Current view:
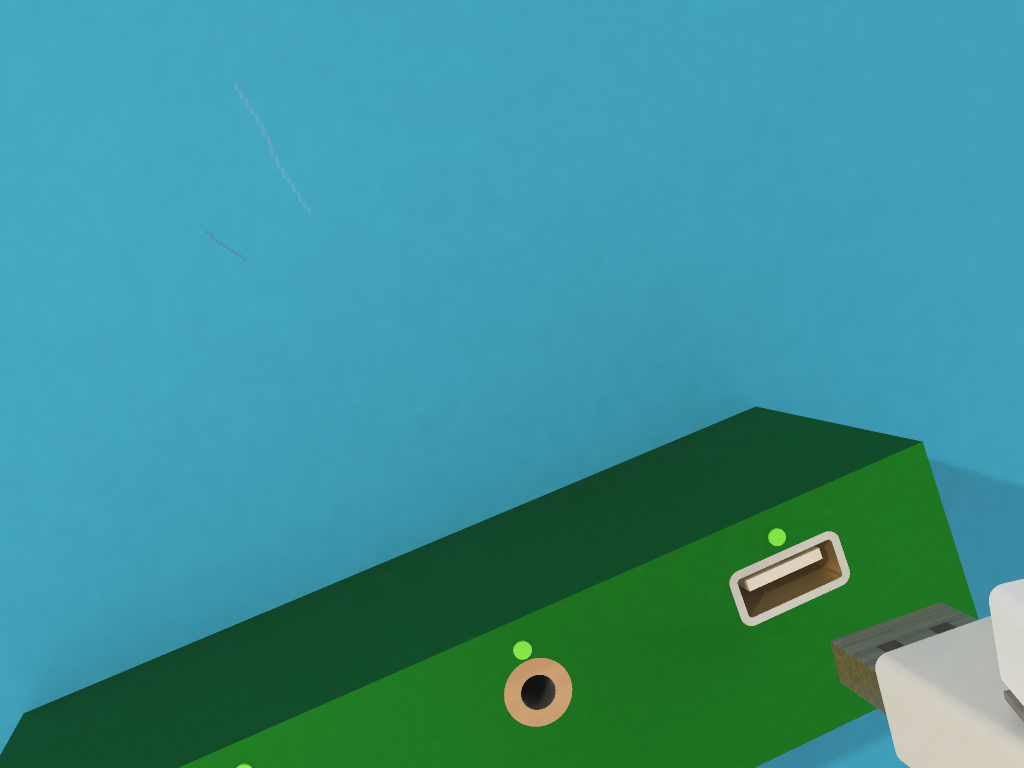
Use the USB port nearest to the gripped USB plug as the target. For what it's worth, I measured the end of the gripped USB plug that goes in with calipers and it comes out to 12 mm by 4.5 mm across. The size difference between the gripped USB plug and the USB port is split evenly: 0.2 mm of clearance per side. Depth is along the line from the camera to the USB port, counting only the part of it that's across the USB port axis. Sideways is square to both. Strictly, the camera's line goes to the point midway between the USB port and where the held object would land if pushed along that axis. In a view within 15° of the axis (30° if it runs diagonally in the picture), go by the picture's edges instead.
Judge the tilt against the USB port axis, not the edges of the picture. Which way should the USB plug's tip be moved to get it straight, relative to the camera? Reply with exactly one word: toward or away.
toward
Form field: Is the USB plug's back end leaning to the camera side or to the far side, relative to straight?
The back end leans 2° to the camera side.
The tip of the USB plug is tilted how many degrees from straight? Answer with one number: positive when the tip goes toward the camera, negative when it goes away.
-2°
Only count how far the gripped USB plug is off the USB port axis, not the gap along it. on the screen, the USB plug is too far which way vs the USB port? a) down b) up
a
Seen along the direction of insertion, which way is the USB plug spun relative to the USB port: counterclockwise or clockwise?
It's spun clockwise.
